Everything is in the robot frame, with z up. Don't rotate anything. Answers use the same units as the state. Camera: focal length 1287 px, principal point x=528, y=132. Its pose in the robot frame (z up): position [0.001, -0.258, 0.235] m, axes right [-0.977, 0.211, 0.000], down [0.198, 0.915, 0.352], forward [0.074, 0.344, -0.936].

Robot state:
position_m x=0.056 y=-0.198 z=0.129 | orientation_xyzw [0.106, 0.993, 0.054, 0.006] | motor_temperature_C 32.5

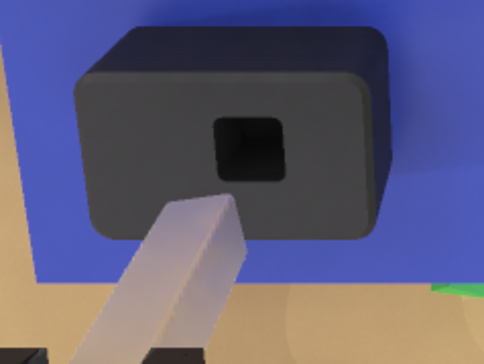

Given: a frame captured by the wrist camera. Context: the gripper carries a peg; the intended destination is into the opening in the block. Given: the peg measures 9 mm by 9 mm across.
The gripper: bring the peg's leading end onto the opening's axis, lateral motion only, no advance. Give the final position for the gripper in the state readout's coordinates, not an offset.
x=0.056 y=-0.198 z=0.129

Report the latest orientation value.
[0.106, 0.993, 0.054, 0.006]

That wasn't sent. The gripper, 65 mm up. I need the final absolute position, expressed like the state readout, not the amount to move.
x=0.056 y=-0.198 z=0.194
